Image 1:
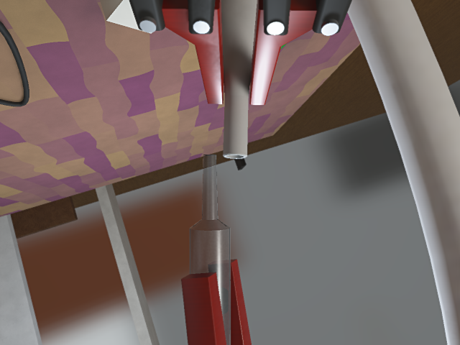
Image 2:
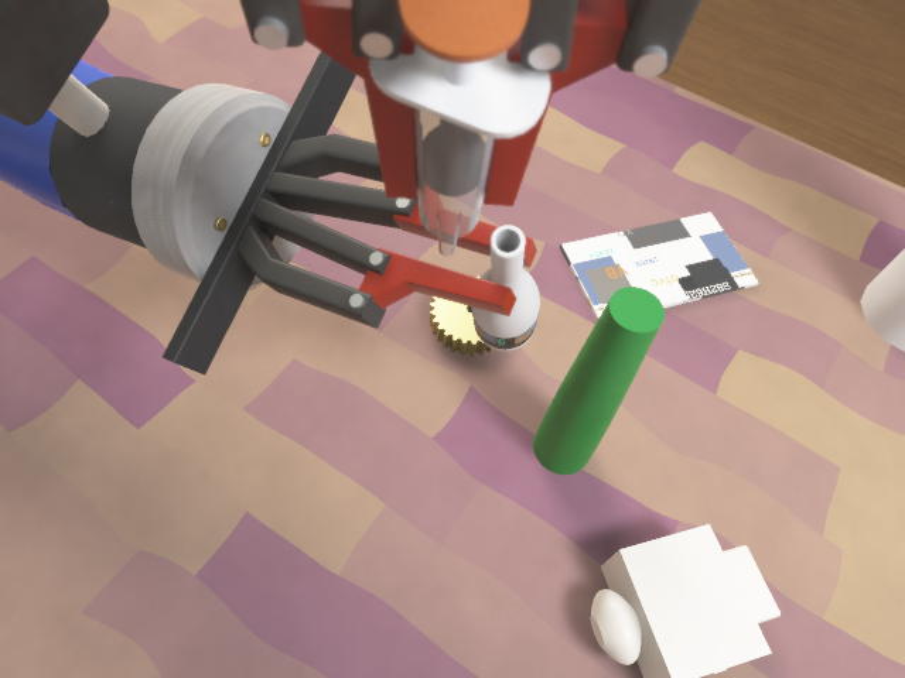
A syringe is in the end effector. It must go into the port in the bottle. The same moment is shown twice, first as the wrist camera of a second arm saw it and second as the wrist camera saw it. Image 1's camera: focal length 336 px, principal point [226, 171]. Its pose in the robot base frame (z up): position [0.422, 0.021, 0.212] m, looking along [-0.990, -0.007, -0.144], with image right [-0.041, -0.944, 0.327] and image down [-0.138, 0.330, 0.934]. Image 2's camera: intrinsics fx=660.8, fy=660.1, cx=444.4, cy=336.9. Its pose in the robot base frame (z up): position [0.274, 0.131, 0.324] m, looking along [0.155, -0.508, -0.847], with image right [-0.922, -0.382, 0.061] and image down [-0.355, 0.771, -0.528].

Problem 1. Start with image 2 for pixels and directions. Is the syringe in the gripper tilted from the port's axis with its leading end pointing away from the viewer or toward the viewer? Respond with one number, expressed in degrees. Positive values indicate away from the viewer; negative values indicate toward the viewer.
1
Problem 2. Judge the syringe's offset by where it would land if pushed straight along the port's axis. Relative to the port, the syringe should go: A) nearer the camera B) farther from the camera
B
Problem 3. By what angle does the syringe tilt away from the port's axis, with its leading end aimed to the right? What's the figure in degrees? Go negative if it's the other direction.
-6
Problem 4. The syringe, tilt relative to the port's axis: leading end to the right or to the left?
left
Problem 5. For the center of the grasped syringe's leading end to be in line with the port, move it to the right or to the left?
right
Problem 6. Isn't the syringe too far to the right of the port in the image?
No
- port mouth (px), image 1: [235, 156]
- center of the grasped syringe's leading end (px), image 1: [209, 154]
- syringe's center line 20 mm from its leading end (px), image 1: [209, 213]
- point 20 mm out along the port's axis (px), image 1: [233, 208]
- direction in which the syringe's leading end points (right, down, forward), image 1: [0.00, -1.00, 0.04]
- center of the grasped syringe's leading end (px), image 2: [446, 248]
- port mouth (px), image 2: [507, 240]
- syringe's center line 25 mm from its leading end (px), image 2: [449, 210]
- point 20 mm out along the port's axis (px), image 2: [508, 210]
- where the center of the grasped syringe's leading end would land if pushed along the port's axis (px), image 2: [447, 251]
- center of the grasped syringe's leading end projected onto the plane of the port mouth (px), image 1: [209, 148]
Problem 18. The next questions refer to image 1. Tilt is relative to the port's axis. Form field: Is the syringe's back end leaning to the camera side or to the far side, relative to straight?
The back end leans 5° to the far side.
